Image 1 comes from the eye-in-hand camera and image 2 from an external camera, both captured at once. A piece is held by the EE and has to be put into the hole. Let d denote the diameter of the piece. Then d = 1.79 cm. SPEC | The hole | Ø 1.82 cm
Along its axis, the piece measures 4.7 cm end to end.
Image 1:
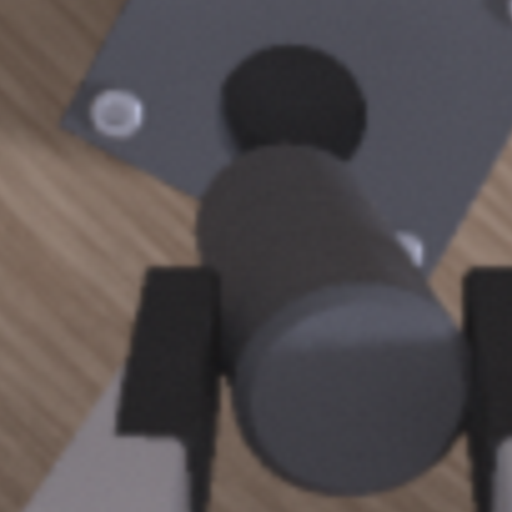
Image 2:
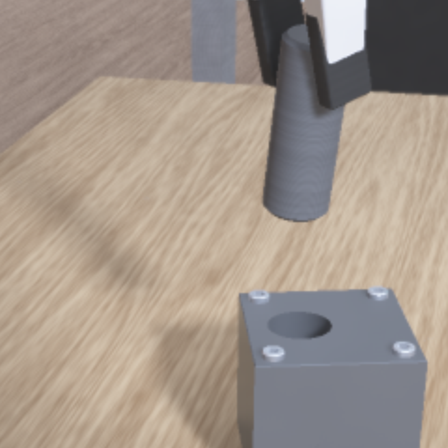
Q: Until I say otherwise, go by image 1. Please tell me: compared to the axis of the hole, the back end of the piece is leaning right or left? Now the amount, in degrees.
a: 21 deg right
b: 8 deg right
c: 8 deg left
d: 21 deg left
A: b
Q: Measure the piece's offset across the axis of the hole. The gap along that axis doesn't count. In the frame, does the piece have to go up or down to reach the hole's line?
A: It has to go up in the frame.
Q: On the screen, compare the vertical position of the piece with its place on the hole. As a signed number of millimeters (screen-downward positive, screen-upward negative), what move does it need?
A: -3.4 mm
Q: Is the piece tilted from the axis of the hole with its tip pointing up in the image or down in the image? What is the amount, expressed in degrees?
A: 0 deg
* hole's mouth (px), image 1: x=290, y=116
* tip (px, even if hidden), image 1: x=284, y=225
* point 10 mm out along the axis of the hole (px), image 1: x=288, y=135
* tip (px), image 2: x=294, y=208
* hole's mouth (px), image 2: x=299, y=325
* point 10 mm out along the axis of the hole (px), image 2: x=300, y=292
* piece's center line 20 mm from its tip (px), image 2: x=304, y=138
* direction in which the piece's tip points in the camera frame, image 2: [-0.06, 0.80, 0.60]
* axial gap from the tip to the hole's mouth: 35.2 mm
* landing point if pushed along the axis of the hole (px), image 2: x=290, y=328
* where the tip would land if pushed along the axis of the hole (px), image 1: x=294, y=142
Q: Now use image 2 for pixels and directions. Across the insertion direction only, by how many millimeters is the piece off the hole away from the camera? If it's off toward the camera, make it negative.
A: -2.3 mm
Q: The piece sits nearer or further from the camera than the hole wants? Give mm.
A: Nearer, 2.3 mm.
